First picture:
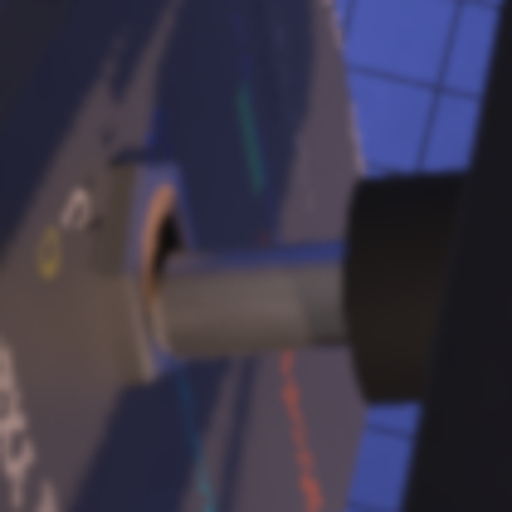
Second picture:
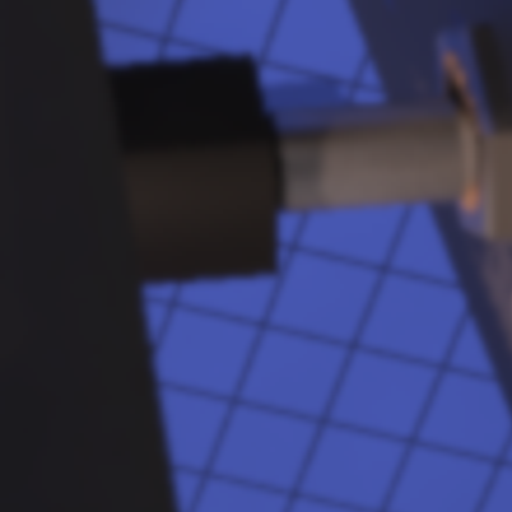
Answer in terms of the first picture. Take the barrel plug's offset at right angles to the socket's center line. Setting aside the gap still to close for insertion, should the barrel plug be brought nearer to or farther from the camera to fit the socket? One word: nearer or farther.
farther

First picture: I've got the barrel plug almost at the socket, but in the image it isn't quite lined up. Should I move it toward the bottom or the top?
top
